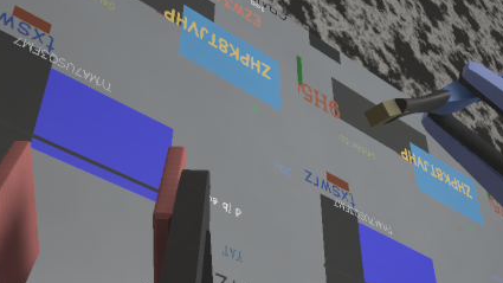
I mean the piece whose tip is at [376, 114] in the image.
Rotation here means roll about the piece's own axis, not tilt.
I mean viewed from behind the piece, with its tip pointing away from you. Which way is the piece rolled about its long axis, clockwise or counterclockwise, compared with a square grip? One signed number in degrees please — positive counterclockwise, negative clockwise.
18

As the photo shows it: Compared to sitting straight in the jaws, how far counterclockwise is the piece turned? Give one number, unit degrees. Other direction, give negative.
-18
